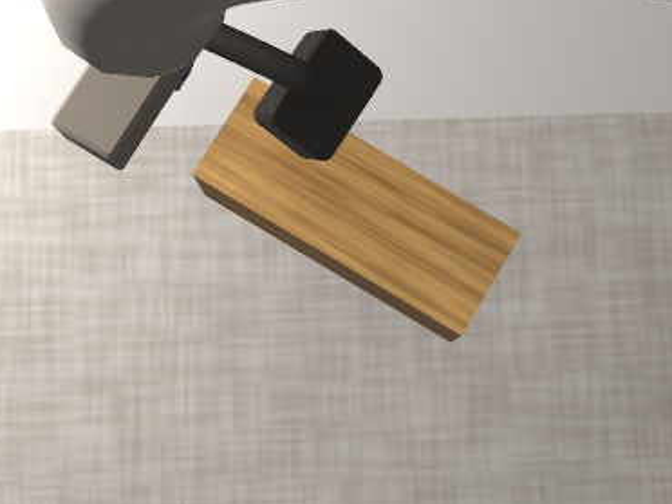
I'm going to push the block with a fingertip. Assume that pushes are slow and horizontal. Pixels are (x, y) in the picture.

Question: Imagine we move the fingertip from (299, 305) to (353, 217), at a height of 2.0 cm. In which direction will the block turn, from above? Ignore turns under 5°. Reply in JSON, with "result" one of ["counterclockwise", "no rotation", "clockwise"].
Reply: {"result": "no rotation"}

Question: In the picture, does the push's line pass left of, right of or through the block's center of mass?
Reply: Through it

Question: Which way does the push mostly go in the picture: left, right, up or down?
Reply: up
